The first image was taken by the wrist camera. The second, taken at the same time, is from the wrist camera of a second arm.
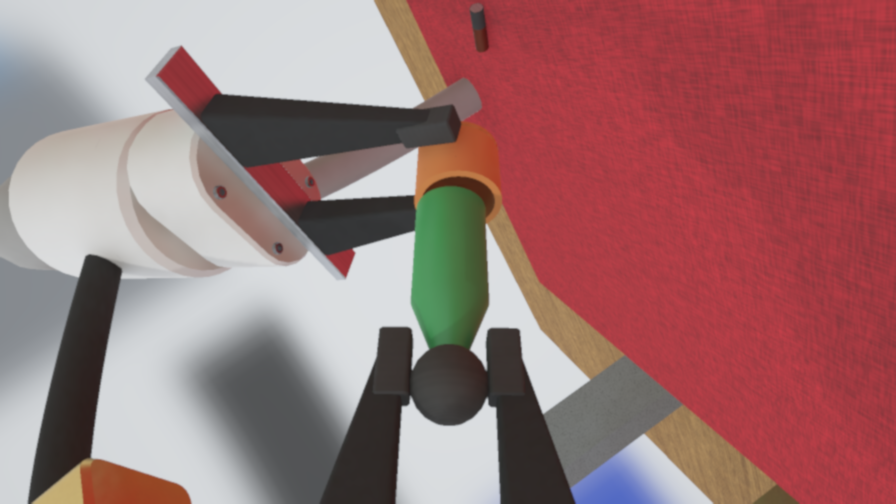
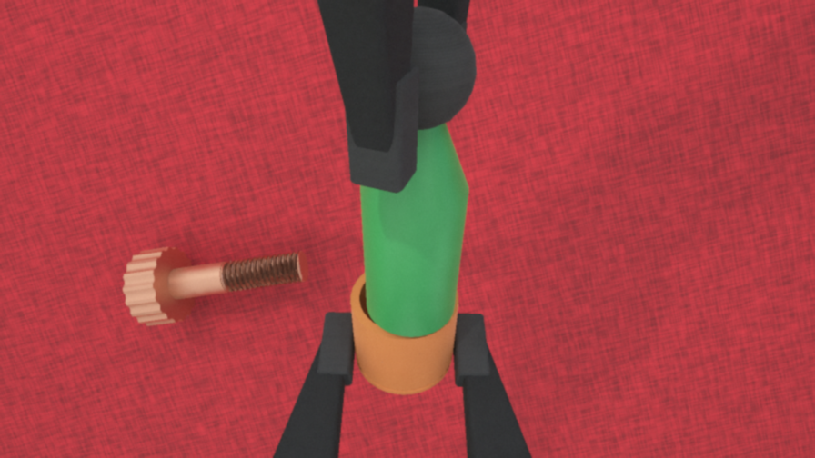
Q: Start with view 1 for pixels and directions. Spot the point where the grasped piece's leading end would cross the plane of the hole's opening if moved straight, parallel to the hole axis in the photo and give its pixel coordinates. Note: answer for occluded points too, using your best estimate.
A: (450, 208)

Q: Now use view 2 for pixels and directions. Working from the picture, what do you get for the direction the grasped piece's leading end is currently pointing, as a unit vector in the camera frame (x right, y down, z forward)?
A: [-0.02, 0.78, 0.62]

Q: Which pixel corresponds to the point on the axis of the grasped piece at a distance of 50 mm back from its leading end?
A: (416, 112)

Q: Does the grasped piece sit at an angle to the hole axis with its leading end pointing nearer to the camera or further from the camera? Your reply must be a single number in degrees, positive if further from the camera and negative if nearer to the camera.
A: 0

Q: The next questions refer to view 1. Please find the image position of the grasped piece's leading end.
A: (450, 209)

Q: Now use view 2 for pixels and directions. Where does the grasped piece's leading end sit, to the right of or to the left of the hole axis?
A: right

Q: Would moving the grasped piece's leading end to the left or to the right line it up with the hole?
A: left

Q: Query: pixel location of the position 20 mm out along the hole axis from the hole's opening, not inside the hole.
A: (405, 234)

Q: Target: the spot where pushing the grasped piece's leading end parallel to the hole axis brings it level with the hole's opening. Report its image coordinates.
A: (410, 304)

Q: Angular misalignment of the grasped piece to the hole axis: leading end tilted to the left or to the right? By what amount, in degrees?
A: 0°

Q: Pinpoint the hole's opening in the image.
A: (404, 295)

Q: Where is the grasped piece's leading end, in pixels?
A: (410, 302)

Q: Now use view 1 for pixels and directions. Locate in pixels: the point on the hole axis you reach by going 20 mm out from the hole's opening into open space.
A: (458, 253)

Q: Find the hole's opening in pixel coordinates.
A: (458, 203)

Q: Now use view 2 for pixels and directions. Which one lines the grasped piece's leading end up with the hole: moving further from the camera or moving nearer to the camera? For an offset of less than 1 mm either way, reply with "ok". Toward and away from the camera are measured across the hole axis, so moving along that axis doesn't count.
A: further

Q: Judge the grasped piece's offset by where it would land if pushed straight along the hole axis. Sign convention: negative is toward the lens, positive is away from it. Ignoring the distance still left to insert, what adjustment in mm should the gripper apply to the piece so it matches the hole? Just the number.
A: 2.9

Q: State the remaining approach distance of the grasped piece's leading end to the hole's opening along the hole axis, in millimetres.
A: 0.6 mm

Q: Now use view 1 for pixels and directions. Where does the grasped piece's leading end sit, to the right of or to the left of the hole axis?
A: left

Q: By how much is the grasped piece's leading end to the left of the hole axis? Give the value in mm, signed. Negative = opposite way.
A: 2.3
